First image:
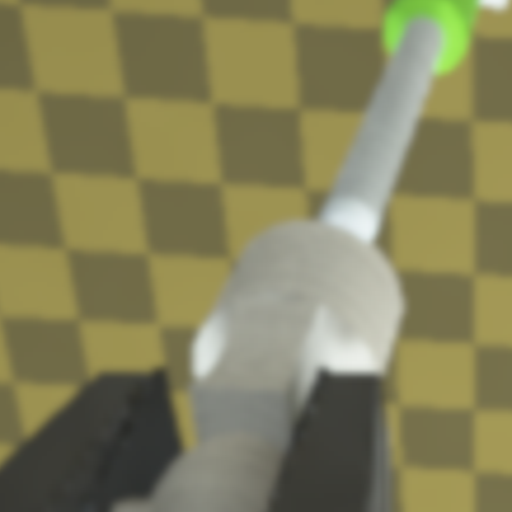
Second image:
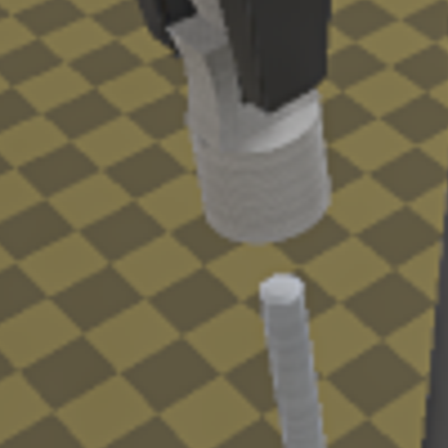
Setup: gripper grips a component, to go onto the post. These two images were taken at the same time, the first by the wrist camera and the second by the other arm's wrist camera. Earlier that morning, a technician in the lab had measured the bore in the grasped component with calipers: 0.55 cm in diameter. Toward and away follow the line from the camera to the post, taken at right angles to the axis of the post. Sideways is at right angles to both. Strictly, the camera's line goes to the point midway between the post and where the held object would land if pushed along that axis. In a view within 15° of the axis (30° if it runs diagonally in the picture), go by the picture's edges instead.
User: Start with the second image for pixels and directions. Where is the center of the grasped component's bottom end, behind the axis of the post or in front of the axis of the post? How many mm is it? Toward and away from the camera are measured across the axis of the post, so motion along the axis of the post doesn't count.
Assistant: 0.0 mm
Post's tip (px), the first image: (346, 227)
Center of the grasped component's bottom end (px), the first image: (318, 294)
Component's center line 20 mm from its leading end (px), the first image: (266, 422)
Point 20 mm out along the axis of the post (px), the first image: (302, 334)
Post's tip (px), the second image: (279, 285)
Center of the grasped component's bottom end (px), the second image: (267, 202)
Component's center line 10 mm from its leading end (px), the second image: (257, 134)
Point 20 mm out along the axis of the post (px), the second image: (259, 154)
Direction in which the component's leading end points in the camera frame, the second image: [0.02, 0.83, 0.56]
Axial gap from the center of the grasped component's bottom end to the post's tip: 13.0 mm
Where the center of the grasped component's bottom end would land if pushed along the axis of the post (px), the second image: (280, 285)
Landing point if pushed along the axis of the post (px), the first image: (345, 228)
